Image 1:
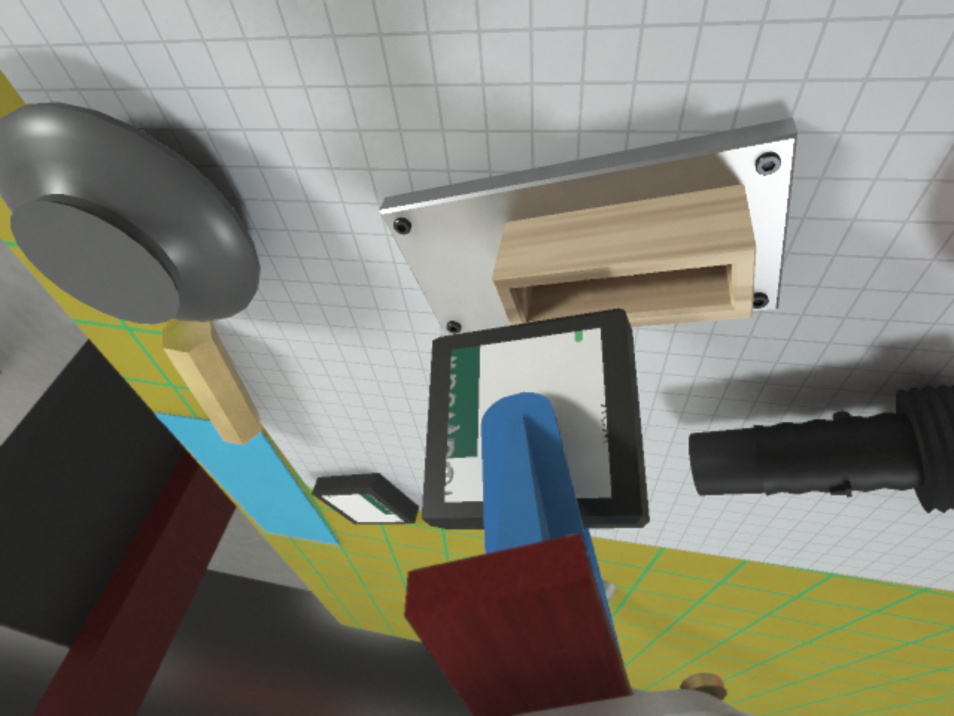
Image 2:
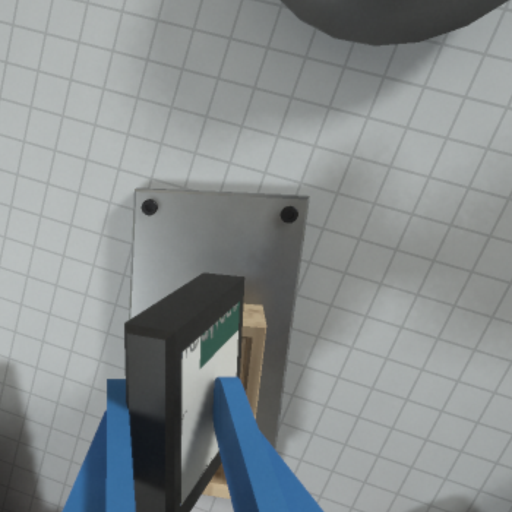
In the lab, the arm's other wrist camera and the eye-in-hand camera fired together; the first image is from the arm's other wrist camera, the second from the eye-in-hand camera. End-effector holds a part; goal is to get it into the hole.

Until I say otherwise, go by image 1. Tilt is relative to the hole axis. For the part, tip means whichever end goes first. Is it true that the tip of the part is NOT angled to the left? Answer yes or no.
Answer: no

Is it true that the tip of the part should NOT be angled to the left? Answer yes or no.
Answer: yes

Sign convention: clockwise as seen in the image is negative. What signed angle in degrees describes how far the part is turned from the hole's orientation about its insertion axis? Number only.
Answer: 3

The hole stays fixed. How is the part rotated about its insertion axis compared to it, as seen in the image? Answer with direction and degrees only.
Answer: counterclockwise 3 degrees

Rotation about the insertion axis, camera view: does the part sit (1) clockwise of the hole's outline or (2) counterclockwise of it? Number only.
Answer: 2

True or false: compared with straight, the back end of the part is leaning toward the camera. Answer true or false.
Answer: false

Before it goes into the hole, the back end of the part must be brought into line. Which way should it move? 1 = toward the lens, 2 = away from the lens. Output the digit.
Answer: 1

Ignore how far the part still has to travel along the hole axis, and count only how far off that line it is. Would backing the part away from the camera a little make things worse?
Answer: Yes

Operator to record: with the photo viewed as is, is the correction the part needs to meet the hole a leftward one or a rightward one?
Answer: Rightward
